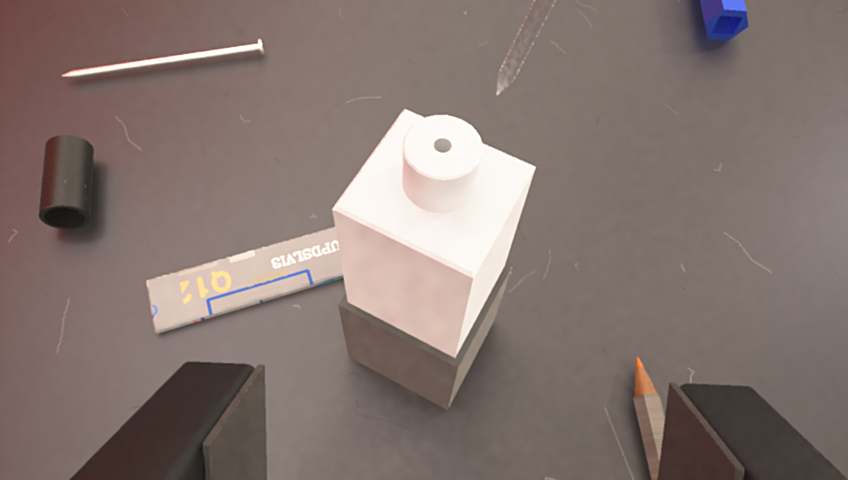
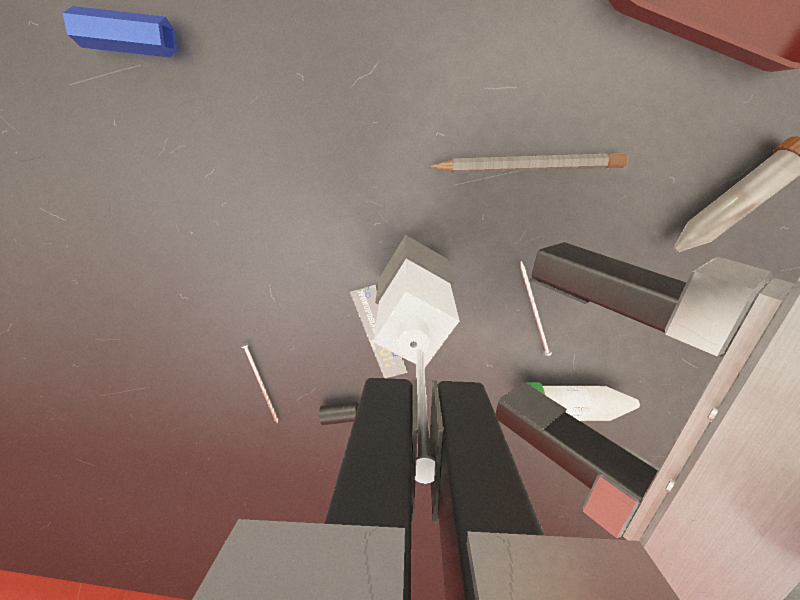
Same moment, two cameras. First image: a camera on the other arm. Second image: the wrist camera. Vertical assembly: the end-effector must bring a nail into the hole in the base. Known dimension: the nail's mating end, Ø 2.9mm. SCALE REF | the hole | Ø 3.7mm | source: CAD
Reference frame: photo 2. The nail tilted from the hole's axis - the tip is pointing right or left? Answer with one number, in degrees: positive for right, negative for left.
0

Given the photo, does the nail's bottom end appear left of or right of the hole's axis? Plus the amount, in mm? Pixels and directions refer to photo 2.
right, 2.6 mm

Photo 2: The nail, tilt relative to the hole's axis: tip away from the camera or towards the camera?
away

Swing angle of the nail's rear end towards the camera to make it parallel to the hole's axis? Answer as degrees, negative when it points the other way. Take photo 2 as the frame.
-13

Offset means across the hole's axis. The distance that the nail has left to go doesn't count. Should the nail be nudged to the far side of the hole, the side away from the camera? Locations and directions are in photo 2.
Yes

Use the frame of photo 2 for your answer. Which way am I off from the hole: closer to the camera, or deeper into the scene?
Closer to the camera.

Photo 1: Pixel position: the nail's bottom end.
(497, 94)

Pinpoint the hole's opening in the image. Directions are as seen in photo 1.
(442, 145)

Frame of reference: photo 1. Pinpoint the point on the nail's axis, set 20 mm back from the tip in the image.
(544, 1)

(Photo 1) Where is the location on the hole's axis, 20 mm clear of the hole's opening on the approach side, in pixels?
(449, 73)

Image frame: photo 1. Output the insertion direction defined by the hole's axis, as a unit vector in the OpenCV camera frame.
[-0.03, 0.48, 0.87]

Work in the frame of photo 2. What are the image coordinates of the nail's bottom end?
(419, 349)

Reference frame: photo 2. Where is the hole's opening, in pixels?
(413, 344)

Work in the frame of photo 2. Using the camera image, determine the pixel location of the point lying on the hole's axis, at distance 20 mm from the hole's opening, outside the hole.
(414, 369)

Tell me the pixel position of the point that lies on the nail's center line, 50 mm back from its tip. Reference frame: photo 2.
(422, 405)

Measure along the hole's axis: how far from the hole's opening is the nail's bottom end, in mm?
17.2 mm

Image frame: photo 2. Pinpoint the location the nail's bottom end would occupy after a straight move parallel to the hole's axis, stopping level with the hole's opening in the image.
(418, 329)

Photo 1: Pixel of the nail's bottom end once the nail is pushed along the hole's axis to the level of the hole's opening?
(485, 153)

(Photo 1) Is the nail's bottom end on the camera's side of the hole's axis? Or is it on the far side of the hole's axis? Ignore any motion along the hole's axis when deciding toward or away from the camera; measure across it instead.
camera's side

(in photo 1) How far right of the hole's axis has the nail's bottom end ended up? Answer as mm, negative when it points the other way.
8.6

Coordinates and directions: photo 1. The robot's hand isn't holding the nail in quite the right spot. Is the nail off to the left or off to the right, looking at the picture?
It's off to the right.
